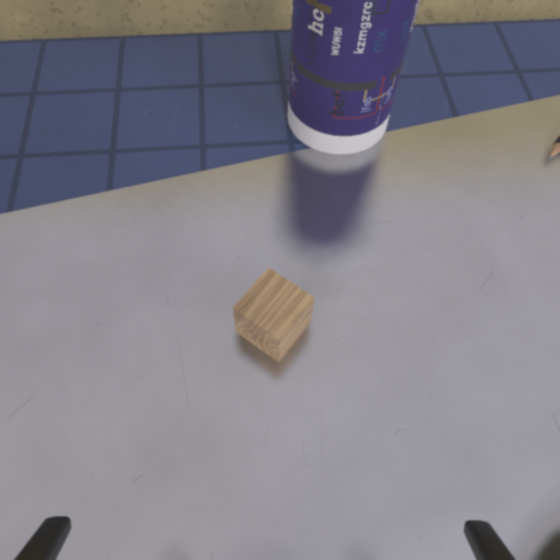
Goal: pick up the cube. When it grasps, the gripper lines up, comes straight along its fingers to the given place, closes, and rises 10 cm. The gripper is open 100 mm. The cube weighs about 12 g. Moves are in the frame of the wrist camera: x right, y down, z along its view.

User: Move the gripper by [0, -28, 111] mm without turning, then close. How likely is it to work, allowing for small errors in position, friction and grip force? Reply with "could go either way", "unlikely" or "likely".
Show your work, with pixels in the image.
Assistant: Open fingertips: [166, 352] and [381, 355]
Their height above the table: 13 mm
Way in: clear.
The fingers overlap it by 1 mm from their tips.
They only catch its edge, so the first finger pushes it aside.
Answer: unlikely
